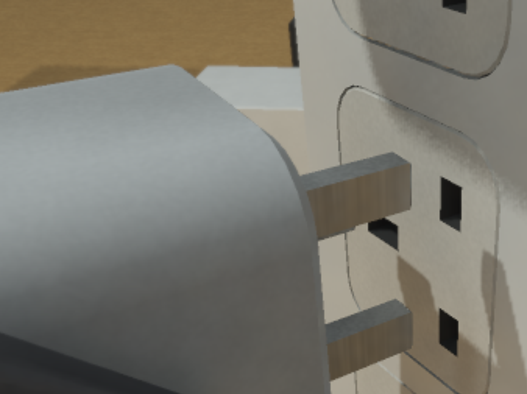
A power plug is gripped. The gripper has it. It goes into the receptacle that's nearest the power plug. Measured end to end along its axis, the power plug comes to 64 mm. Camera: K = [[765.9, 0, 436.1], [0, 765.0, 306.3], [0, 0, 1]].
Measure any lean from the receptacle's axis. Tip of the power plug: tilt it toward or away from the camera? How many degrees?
Away, 3.1°
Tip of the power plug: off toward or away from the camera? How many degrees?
Toward, 3.1°
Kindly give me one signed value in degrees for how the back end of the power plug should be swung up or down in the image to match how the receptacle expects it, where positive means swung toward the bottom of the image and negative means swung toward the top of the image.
+2.1°
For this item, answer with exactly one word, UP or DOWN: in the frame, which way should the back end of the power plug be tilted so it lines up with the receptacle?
DOWN
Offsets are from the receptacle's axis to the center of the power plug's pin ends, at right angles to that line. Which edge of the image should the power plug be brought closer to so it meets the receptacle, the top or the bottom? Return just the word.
bottom
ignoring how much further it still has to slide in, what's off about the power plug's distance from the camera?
it's too close
